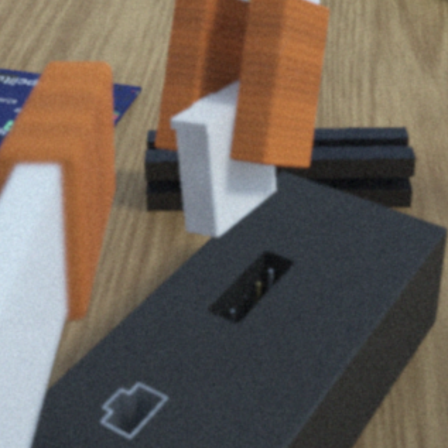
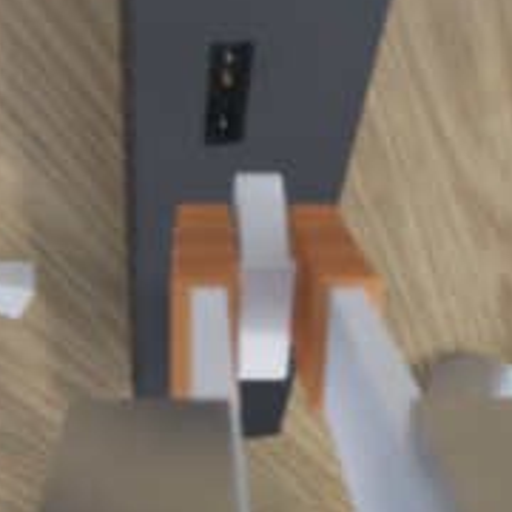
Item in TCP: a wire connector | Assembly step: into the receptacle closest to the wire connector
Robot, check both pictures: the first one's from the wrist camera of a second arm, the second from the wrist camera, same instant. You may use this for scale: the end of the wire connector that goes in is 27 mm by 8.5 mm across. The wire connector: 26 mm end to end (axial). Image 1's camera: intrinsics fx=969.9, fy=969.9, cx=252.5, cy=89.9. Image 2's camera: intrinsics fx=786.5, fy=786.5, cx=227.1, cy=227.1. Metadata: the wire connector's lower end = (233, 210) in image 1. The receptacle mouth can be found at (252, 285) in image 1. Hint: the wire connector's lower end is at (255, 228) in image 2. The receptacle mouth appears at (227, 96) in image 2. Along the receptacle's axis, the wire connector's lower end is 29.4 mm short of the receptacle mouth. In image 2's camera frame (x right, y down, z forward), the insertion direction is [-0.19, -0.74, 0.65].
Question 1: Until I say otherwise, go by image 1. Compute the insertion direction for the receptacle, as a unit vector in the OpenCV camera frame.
[-0.01, 0.88, 0.48]
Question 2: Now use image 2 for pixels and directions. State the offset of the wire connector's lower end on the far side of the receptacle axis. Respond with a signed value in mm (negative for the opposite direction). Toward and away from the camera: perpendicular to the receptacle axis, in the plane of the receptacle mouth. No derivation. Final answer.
9.7
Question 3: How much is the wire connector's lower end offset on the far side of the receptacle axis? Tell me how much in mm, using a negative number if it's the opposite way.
9.7
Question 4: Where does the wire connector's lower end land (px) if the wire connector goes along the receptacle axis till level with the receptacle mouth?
(227, 131)
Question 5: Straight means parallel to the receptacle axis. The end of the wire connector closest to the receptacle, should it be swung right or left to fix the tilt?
It should be swung left.
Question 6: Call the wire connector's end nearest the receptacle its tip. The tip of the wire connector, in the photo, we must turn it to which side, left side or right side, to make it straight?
left
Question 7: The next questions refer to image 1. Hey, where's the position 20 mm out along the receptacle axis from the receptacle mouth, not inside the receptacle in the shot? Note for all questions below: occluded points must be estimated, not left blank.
(252, 220)
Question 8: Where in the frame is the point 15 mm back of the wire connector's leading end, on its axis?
(227, 148)
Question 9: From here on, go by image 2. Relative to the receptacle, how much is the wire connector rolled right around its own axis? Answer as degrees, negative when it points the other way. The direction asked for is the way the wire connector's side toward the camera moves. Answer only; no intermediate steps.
-3
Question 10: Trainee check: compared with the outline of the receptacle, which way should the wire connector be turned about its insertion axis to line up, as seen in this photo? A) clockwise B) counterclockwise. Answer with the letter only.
A
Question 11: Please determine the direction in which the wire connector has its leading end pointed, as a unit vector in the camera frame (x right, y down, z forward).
[-0.03, -0.65, 0.76]
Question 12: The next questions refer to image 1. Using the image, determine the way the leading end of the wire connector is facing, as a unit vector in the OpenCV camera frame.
[0.07, 0.95, 0.30]
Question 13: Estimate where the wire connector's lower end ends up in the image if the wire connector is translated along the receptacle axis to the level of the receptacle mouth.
(233, 309)
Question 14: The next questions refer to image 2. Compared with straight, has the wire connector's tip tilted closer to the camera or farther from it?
Farther from the camera.
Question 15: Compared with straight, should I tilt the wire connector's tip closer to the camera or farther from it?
Closer to the camera.
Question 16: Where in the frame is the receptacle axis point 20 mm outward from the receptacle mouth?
(246, 160)
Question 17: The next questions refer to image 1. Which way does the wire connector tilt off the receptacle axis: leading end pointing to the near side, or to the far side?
near side
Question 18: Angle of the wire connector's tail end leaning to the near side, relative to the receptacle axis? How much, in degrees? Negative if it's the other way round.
-11
